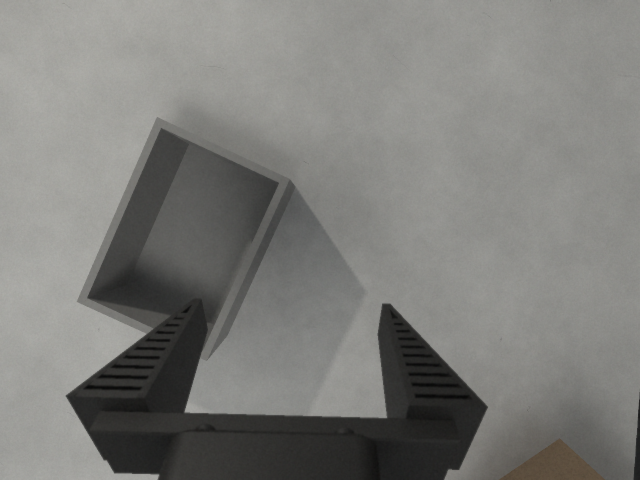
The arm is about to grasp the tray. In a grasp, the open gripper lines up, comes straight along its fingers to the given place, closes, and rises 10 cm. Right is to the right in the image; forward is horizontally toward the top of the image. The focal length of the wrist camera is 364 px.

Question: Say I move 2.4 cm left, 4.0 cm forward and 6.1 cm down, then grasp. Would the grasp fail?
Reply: No
